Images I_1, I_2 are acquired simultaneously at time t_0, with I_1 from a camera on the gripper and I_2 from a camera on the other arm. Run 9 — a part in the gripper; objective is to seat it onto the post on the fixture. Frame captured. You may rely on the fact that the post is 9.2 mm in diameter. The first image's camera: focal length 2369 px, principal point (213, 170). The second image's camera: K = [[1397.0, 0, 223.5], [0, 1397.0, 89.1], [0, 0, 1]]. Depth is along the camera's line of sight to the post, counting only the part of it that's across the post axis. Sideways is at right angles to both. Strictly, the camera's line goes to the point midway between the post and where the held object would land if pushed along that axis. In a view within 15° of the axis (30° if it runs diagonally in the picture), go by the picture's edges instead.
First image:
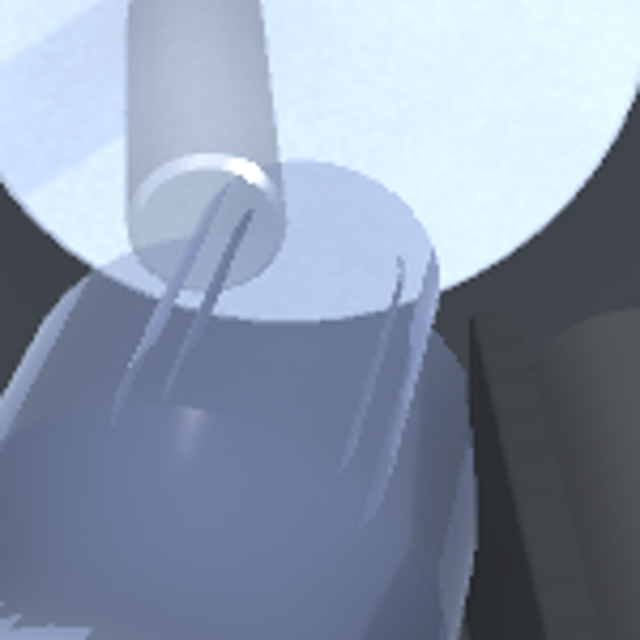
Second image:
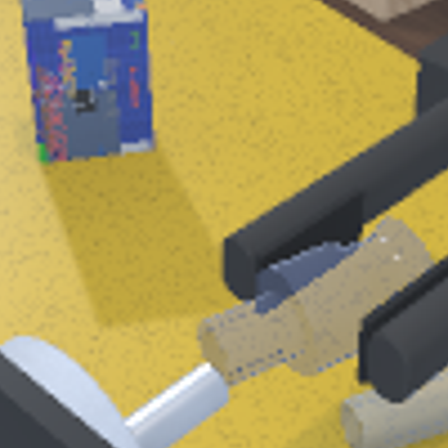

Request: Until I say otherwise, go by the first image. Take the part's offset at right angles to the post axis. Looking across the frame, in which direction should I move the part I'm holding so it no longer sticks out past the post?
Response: To the left.
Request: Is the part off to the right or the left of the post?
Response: It's off to the right.
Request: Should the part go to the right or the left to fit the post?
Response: It should go to the left.
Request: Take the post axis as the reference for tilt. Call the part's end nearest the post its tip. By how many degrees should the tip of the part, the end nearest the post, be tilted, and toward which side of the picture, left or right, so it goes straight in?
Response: 14° to the left
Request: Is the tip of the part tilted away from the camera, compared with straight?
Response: Yes
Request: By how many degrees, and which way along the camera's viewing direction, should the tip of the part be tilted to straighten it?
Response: 2° toward the camera
